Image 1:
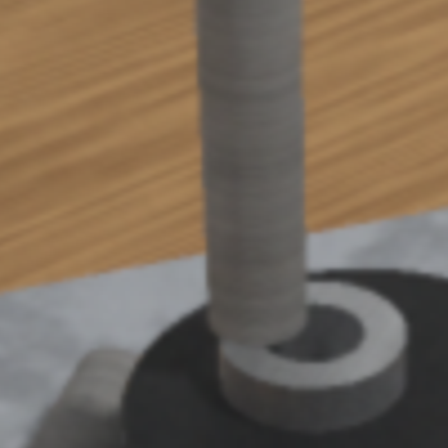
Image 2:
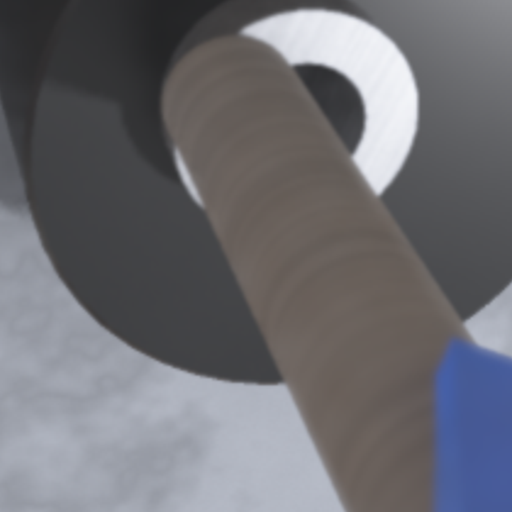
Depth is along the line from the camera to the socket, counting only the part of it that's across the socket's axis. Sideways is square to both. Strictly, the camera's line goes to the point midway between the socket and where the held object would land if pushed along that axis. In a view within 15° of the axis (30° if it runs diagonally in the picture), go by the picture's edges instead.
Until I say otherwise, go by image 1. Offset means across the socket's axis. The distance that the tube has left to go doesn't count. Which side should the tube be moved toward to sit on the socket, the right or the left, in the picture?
right
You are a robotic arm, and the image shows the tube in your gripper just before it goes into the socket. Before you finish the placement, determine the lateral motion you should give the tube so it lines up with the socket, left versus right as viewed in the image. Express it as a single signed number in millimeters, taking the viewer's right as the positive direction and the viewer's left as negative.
+9.1 mm
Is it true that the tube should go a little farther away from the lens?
No
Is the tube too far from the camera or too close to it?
Too far from the camera, by 4.7 mm.
